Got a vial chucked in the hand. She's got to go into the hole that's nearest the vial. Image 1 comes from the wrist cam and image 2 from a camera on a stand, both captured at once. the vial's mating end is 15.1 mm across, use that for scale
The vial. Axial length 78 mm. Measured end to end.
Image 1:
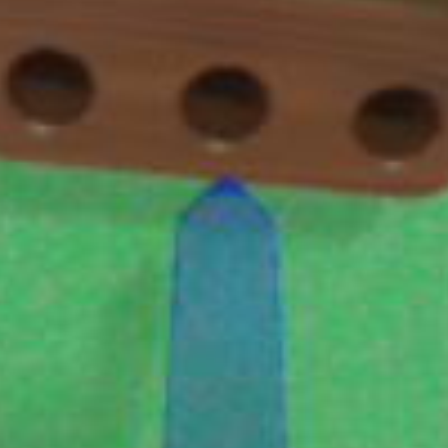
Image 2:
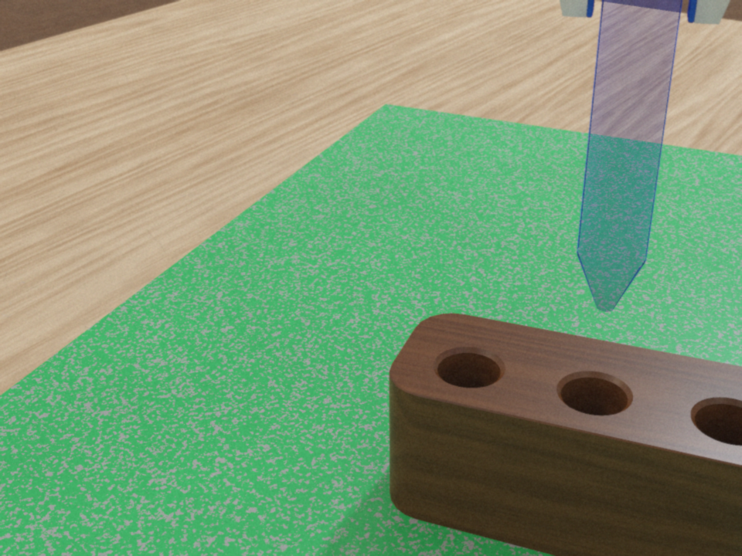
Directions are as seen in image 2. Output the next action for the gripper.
It's lined up and straight, so slide it straight in.
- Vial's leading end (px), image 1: x=225, y=184
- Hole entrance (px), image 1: x=225, y=108
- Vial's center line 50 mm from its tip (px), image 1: x=224, y=409
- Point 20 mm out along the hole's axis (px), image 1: x=225, y=171
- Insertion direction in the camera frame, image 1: [0.00, -0.63, 0.78]
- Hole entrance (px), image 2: x=594, y=392
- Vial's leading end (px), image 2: x=605, y=307
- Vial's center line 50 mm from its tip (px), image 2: x=630, y=97
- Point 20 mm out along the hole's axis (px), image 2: x=603, y=322
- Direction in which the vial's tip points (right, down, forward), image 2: [0.01, 0.88, 0.48]
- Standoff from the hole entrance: 23.8 mm
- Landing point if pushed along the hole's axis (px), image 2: x=594, y=392
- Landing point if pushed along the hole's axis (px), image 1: x=225, y=107
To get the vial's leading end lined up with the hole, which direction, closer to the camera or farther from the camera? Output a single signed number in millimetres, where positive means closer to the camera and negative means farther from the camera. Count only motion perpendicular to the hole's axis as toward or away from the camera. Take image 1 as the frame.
-0.2
